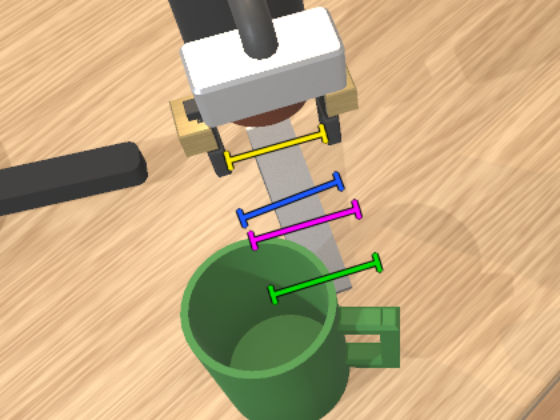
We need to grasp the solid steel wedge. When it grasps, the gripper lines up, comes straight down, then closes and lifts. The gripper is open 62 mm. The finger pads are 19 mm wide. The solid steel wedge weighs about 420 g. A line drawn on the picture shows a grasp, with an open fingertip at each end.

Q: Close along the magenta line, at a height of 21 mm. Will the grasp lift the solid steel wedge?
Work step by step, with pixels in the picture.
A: Open fingertips: (252, 240) and (356, 209)
Way in: clear.
Between the pads: nothing. They close 3 mm short of it.
Answer: No.
